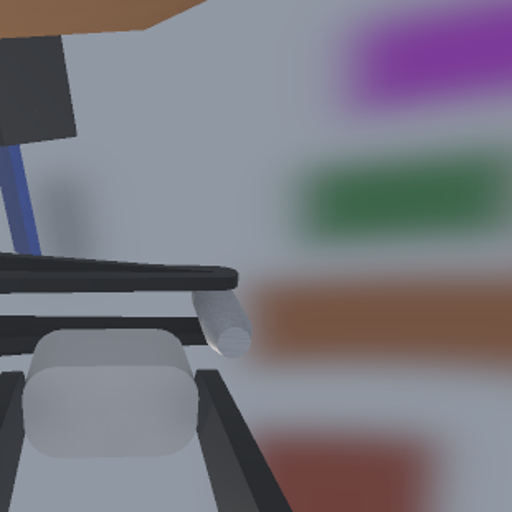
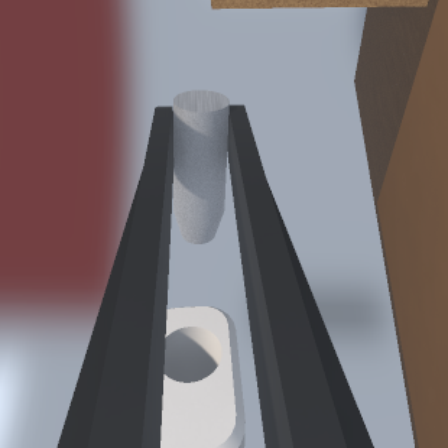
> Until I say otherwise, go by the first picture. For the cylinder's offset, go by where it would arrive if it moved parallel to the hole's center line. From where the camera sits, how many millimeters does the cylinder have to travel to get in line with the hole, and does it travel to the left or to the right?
29 mm, to the left

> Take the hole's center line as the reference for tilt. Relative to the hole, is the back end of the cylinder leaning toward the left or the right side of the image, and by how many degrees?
Toward the right side, 2 degrees

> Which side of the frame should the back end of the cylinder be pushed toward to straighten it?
Left

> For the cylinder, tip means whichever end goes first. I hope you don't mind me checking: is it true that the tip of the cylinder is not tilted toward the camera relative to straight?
Yes

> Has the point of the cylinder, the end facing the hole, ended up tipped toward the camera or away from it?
Away from it

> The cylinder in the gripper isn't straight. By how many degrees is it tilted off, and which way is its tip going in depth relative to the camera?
2°, tip away from the camera
